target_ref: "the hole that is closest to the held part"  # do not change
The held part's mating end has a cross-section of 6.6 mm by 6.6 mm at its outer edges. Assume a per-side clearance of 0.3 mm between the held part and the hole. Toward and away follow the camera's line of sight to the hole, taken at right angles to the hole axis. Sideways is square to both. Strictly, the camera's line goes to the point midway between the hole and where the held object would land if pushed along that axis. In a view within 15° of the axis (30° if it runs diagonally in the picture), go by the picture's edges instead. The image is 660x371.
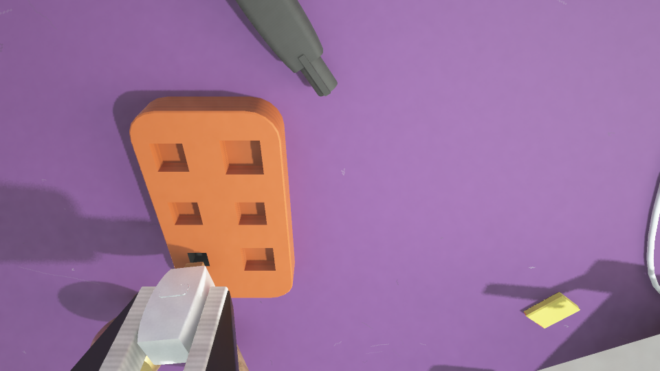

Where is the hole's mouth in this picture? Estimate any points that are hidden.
(198, 259)
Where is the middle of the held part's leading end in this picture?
(197, 268)
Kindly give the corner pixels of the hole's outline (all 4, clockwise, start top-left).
(187, 252), (206, 252), (210, 266), (191, 266)
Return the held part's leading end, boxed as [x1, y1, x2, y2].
[186, 261, 209, 274]
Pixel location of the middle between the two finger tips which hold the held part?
(188, 296)
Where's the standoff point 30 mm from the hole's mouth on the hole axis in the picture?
(171, 330)
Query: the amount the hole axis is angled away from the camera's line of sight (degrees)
49 deg
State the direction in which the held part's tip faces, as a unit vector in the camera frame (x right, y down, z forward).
[0.00, -0.58, 0.82]
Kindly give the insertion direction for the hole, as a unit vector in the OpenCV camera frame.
[0.00, -0.58, 0.82]
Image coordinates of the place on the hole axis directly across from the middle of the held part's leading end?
(197, 263)
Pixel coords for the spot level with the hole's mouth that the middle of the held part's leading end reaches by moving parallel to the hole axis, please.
(199, 264)
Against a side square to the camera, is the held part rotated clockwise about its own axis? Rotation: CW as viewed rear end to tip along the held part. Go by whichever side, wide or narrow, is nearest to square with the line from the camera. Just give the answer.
No
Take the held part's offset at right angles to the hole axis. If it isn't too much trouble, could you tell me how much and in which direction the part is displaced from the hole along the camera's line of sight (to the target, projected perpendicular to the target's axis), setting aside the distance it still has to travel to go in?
2 mm away from the camera
